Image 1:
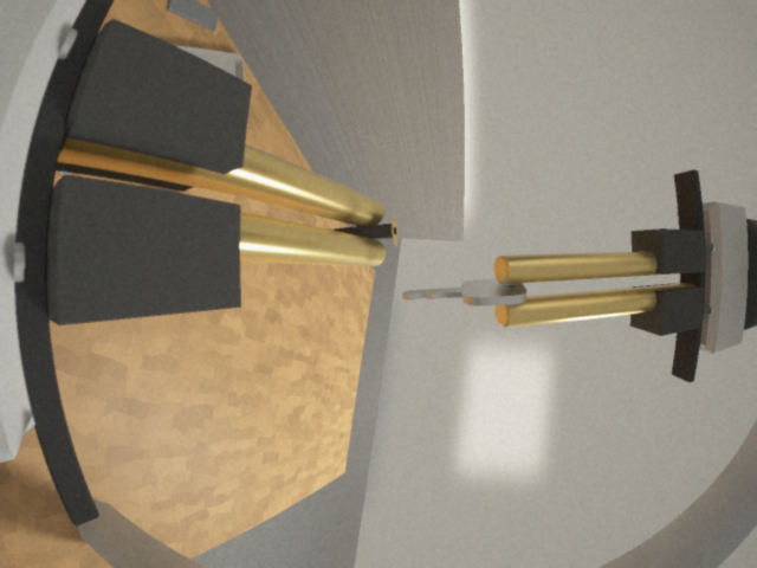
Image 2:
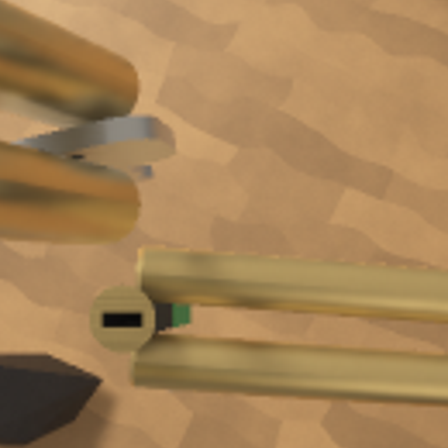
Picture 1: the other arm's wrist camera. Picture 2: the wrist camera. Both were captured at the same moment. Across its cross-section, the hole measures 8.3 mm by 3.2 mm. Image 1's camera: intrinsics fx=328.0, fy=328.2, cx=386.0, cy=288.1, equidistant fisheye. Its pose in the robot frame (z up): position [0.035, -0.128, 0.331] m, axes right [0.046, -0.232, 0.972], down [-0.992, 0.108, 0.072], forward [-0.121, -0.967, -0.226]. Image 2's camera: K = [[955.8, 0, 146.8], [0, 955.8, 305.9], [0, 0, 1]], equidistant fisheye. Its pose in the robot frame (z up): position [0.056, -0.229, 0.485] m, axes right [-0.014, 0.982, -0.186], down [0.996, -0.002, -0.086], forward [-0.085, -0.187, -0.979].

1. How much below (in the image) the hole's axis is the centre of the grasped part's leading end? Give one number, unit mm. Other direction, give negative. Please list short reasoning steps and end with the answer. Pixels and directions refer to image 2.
Tip at (140, 176), hole at (122, 319)
Gap along the axis ≈ 2.5 mm
Pushed straight in, it lands at (142, 177)
Its miss has a component of 141.4 px up in the image
Scale that way ≈ 5.06 px/mm
Offset = 141.4 / 5.06 = 27.9 mm
Answer: -27.9
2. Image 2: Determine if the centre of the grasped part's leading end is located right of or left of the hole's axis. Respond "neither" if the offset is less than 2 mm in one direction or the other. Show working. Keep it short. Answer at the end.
Tip at (140, 176), hole at (122, 319)
Gap along the axis ≈ 2.5 mm
Pushed straight in, it lands at (142, 177)
Its miss has a component of 20.9 px right
Scale that way ≈ 4.94 px/mm
Offset = 20.9 / 4.94 = 4.2 mm
Answer: Right
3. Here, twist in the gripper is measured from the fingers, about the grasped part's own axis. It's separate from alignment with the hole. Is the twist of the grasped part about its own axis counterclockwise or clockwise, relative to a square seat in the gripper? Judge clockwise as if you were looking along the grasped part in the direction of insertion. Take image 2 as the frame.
Counterclockwise
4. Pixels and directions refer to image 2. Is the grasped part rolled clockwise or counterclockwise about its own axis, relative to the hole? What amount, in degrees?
Counterclockwise, 10 deg
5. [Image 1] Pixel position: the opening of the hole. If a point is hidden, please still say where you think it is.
(395, 230)
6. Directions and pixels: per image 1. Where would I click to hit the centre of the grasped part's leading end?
(402, 295)
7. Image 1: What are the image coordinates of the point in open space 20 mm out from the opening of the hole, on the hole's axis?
(440, 228)
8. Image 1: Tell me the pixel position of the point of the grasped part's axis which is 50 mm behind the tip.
(520, 289)
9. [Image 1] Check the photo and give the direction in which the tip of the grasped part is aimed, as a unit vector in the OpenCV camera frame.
[-0.98, 0.05, 0.21]
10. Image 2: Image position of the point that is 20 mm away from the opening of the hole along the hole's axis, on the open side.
(96, 323)
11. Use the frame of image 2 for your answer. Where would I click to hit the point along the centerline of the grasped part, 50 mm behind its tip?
(63, 143)
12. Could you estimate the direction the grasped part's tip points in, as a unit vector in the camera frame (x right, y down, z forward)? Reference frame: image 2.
[0.21, -0.04, 0.98]
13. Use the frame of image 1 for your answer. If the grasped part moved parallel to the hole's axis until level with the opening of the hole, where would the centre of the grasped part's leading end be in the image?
(396, 295)
